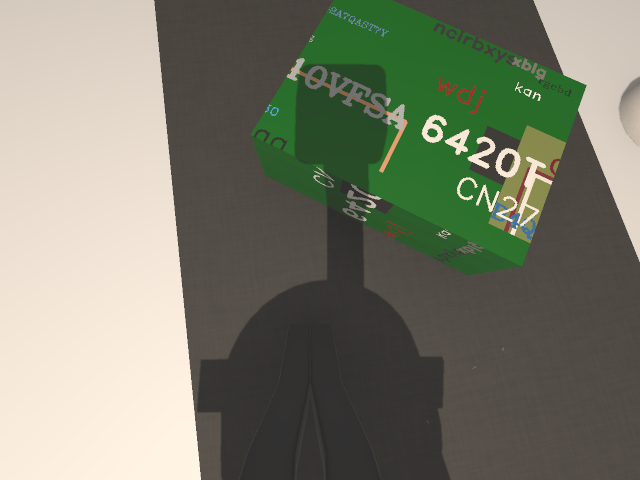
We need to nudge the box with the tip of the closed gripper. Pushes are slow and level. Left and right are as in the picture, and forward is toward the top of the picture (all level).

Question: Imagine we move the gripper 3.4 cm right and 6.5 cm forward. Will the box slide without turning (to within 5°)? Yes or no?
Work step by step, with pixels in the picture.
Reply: The push goes from (310, 334) to (381, 192).
In the picture, it goes mostly up.
The center of mass is at (409, 134). Projected to the push's height, it's at (403, 144).
The push's line passes through the center of mass.
Pushing up, through the center of mass, slides it with almost no turn.
Answer: Yes
